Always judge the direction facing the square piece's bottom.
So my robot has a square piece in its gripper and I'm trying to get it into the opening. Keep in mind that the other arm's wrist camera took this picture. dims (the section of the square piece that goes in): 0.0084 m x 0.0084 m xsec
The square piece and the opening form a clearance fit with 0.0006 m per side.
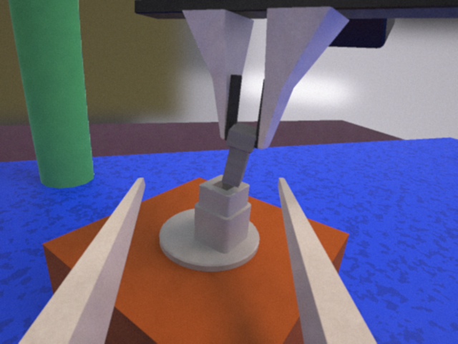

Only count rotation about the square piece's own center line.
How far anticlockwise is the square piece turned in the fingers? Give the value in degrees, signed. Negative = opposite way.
-20
